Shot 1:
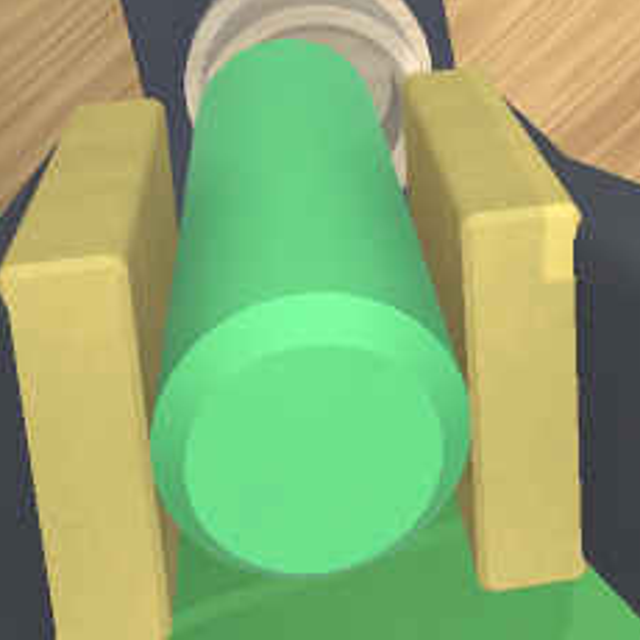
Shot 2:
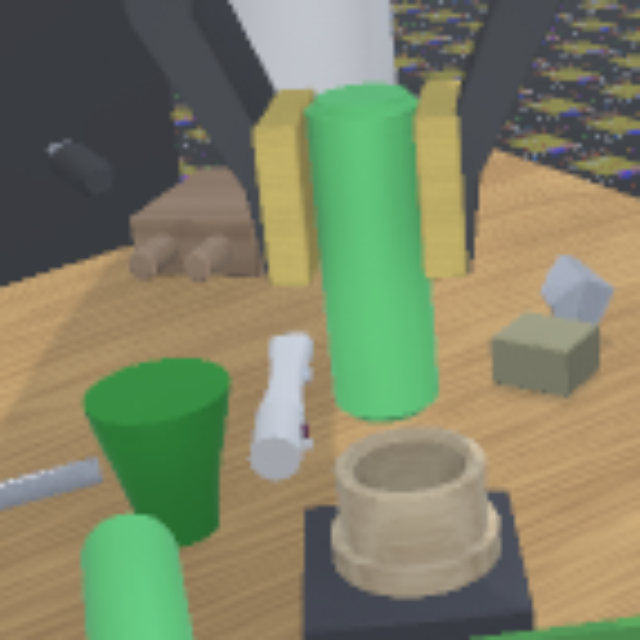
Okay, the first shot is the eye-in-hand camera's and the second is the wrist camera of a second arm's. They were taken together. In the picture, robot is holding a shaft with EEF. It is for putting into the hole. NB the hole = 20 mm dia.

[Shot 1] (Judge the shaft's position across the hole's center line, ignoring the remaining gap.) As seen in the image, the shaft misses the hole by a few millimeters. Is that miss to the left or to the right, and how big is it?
To the left, 3.2 mm
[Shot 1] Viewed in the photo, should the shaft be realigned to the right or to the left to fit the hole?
Right
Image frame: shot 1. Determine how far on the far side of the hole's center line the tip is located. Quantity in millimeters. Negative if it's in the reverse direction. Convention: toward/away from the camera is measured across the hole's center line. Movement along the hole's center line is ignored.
-4.0
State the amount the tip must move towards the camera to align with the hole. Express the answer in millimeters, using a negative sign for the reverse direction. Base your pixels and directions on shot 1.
-4.0
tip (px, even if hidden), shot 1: (286, 119)
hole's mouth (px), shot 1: (316, 121)
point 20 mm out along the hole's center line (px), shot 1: (328, 191)
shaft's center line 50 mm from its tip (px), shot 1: (310, 394)
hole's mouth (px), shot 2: (409, 460)
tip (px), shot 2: (387, 404)
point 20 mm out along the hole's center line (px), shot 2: (400, 357)
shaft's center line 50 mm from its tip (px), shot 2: (364, 132)
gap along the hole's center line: 9.3 mm
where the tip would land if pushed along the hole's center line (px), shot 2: (392, 450)
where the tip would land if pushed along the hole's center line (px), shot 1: (283, 91)
